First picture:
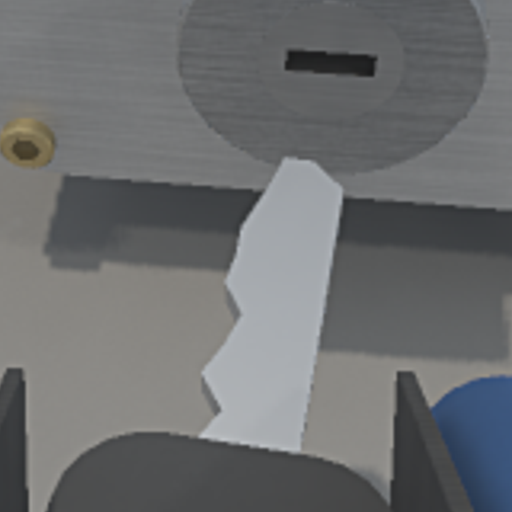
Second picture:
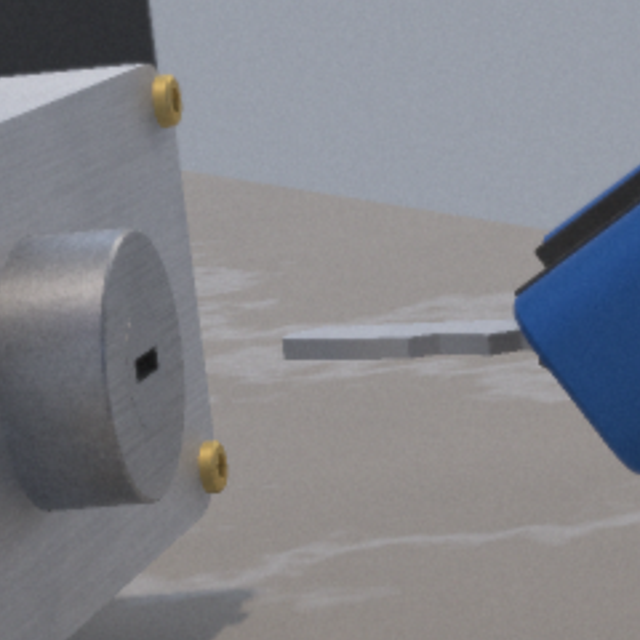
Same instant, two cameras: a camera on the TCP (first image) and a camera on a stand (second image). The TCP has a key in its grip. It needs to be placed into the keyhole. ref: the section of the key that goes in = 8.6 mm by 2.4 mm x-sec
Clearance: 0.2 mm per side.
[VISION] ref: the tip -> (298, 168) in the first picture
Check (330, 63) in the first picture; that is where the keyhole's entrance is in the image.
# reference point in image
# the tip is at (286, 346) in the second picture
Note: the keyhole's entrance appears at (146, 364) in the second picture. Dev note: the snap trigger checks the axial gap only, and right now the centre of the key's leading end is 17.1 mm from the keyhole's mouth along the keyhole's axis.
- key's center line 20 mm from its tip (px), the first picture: (262, 343)
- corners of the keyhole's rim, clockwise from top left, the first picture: (286, 48), (377, 55), (374, 77), (284, 70)
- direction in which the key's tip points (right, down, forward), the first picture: [0.18, -0.72, 0.68]
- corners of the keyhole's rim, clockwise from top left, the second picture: (133, 360), (155, 345), (158, 369), (136, 384)
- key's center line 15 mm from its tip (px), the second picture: (415, 341)
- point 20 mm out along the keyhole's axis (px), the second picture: (318, 350)
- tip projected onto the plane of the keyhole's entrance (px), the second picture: (138, 358)
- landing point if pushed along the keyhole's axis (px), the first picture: (306, 51)
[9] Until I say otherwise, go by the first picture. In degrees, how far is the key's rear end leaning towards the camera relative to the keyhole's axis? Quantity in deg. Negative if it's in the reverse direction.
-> -1
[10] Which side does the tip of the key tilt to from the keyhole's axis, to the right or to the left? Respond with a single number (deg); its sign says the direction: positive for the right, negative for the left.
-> 5
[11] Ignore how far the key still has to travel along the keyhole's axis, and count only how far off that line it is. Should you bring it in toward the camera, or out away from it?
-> Out away from it
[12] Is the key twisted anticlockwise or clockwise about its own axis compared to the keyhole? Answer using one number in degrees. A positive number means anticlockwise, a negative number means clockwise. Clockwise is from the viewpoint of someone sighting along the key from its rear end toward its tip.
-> 1
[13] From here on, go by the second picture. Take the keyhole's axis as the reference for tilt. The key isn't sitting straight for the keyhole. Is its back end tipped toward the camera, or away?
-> Toward
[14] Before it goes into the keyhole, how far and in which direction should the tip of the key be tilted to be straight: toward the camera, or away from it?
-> 5° toward the camera
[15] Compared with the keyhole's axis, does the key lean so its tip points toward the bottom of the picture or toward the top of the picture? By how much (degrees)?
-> up, 2°
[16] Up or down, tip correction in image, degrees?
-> Down 2°
